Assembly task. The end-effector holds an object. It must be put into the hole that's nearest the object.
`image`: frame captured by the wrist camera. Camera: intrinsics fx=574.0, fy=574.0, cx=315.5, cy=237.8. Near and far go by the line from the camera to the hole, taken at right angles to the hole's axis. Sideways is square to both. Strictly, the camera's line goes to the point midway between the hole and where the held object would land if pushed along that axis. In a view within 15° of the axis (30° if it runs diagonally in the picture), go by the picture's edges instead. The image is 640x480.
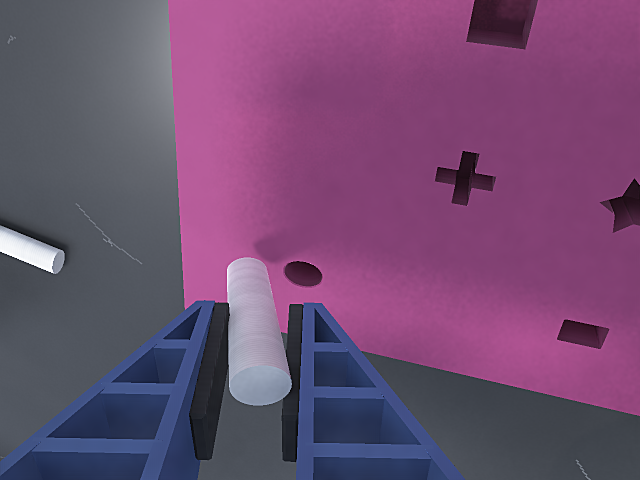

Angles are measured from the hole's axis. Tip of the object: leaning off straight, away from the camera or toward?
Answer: Away

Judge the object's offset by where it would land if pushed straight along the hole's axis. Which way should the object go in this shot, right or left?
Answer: It should go right.

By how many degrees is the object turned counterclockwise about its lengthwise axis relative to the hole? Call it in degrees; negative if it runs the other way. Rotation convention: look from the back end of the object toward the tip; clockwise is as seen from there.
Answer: +2.6

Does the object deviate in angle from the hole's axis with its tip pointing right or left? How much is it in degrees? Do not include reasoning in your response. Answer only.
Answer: 14.3° left

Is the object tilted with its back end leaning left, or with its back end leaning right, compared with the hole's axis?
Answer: right
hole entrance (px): (302, 274)
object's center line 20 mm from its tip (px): (251, 309)
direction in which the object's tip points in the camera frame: [-0.15, -0.28, 0.95]
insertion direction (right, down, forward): [0.25, -0.48, 0.84]

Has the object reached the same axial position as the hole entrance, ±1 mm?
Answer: no
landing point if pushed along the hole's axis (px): (257, 255)
